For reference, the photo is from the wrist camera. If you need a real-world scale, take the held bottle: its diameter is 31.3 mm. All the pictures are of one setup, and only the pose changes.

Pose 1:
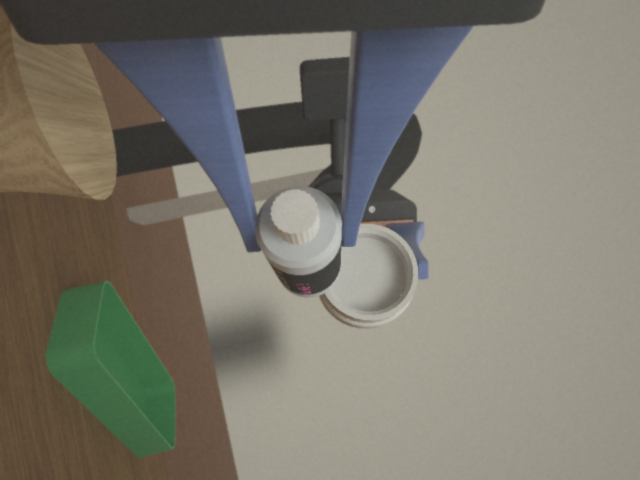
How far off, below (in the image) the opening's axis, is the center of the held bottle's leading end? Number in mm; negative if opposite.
-1.2

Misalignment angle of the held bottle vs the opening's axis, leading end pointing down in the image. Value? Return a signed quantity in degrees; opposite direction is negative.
-0.2

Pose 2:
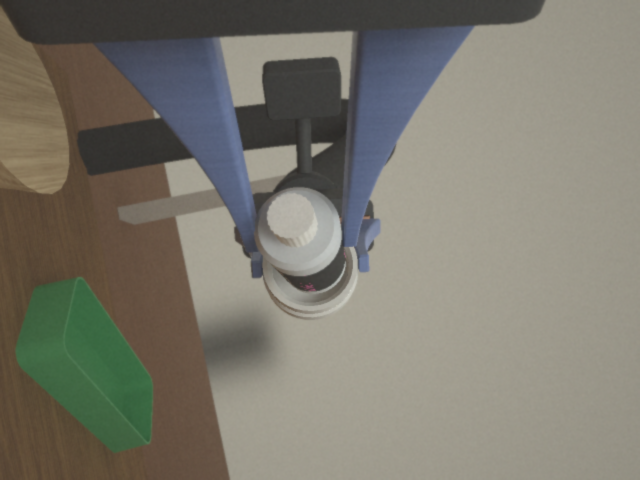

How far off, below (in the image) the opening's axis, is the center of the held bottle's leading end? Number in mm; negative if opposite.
2.5

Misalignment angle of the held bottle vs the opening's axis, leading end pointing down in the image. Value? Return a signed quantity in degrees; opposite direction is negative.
-2.9

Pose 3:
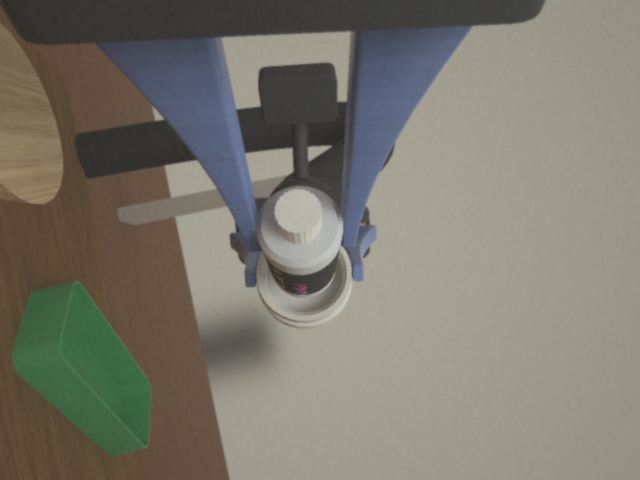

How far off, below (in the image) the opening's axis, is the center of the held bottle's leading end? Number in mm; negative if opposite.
0.0

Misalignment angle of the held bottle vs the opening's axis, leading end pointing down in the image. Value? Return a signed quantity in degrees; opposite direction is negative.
0.0

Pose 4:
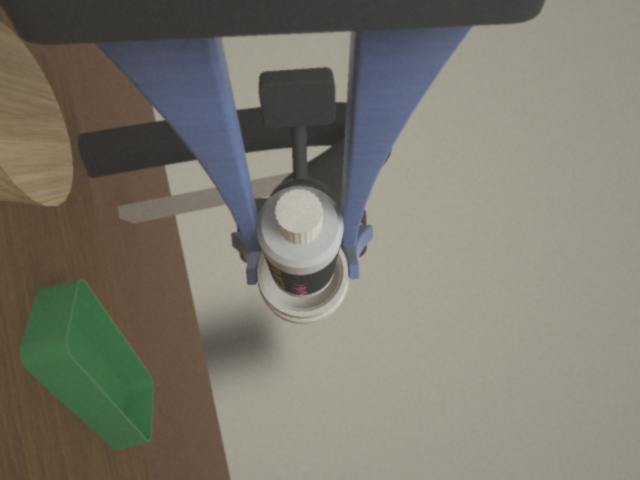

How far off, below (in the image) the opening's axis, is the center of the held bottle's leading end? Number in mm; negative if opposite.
3.5

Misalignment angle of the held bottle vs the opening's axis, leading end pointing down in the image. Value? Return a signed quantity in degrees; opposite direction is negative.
0.3
